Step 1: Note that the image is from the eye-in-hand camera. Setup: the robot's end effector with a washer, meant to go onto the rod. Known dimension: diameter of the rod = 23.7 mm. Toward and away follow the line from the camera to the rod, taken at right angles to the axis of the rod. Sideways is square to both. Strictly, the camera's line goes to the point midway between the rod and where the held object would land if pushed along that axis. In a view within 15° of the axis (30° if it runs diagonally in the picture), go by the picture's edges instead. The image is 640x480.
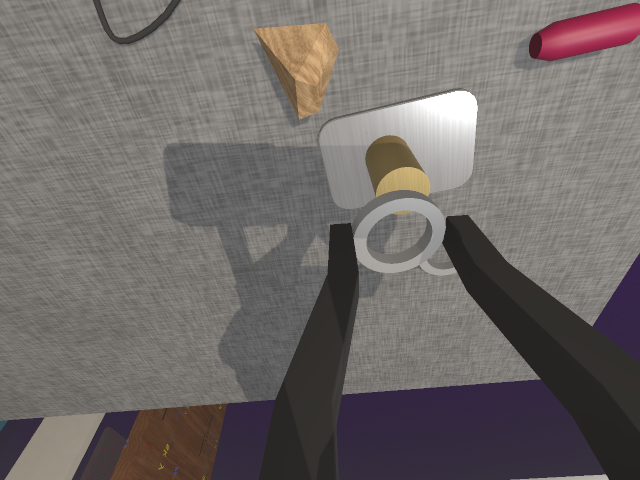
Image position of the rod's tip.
(403, 192)
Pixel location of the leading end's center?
(394, 229)
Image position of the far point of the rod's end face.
(410, 212)
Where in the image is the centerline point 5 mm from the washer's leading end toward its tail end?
(397, 236)
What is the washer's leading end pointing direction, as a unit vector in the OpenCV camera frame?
[-0.09, -0.61, 0.79]
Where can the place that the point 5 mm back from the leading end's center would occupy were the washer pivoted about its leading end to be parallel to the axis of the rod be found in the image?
(397, 236)
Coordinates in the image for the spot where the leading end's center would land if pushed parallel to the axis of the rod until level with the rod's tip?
(391, 219)
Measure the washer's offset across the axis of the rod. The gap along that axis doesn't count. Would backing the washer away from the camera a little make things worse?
Yes
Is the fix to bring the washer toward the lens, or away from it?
Toward the lens, 11.6 mm.
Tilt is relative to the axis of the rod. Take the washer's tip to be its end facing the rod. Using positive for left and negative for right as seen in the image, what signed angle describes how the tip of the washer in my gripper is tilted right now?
4°
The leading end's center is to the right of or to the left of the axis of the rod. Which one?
left
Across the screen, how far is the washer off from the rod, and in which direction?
9.1 mm to the left
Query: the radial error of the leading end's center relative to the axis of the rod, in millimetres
14.8
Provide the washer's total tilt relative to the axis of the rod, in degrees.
4
